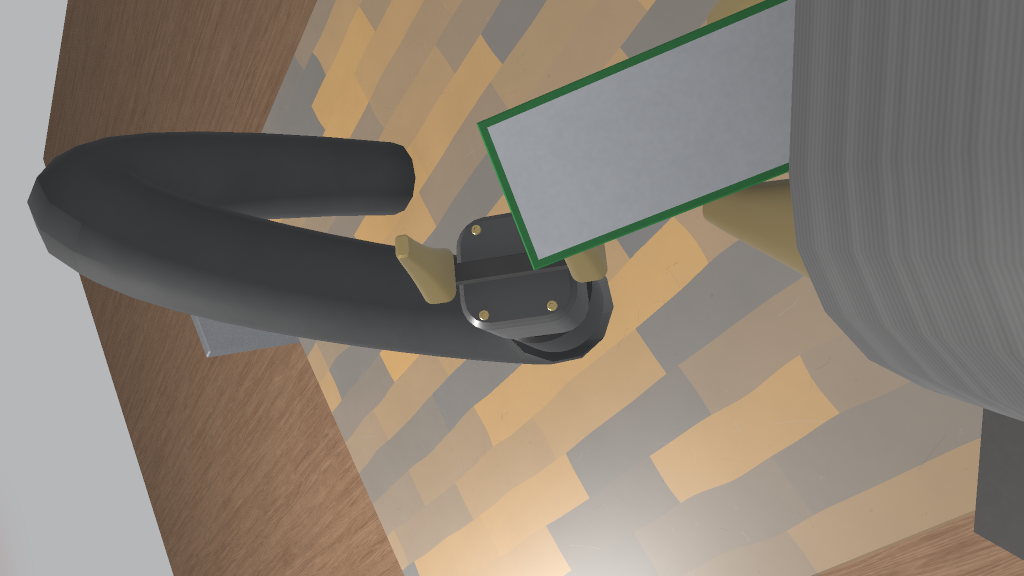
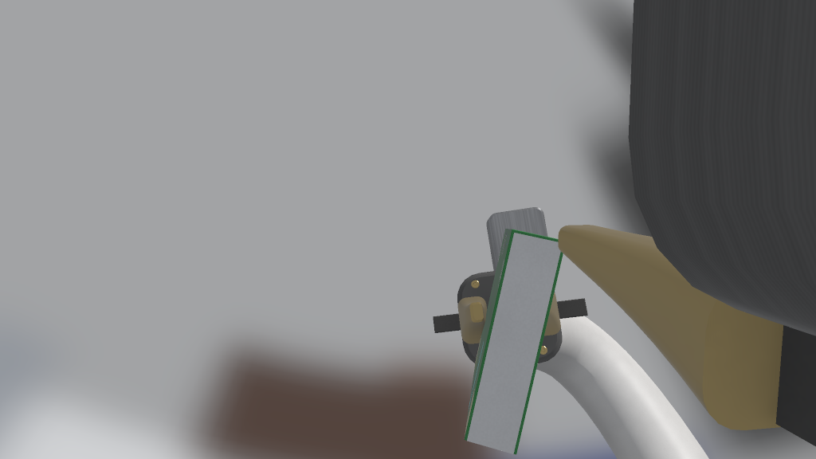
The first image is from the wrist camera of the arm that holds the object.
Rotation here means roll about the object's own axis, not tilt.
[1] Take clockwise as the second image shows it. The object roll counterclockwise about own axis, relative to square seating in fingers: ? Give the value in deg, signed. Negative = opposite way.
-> -21
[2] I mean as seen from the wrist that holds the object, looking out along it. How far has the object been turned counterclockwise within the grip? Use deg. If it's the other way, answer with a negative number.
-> 21
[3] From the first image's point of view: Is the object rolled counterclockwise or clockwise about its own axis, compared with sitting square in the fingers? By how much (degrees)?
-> counterclockwise, 21°
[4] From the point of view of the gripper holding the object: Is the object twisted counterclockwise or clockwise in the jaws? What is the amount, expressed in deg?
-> counterclockwise, 21°
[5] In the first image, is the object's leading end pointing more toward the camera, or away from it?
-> away
